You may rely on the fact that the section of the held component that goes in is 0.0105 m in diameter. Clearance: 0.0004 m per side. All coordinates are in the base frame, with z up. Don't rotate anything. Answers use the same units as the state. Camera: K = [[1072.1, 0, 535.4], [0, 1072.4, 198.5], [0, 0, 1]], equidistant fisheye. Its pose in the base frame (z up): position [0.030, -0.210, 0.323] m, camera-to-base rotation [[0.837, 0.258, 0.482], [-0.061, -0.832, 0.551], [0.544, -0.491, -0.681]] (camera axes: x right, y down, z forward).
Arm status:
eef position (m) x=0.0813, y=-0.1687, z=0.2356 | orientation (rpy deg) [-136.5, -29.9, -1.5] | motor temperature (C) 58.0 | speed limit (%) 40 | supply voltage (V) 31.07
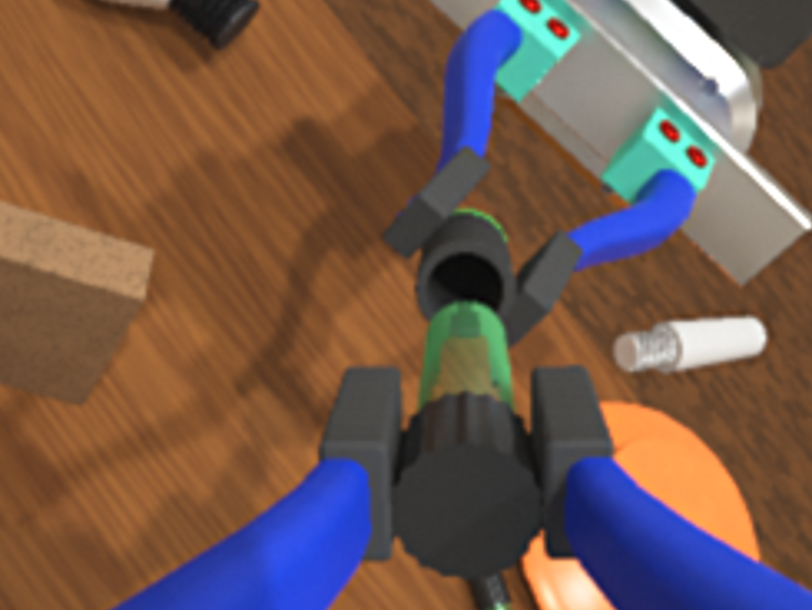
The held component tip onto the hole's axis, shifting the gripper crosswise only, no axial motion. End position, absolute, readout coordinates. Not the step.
x=0.0804, y=-0.1666, z=0.2373
